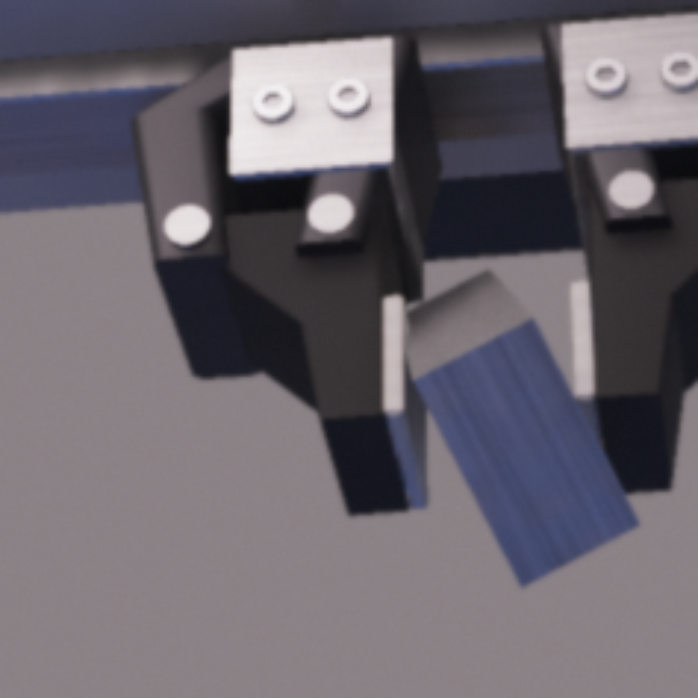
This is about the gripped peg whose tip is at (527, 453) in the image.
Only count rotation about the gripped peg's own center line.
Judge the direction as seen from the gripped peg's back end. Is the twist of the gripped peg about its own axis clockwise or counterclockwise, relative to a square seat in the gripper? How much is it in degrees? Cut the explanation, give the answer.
Clockwise, 22.7°
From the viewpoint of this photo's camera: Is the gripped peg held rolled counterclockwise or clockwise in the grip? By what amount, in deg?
Counterclockwise, 22.7°
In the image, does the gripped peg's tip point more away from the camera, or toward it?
Toward
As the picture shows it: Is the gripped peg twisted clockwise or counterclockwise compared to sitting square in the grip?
Counterclockwise
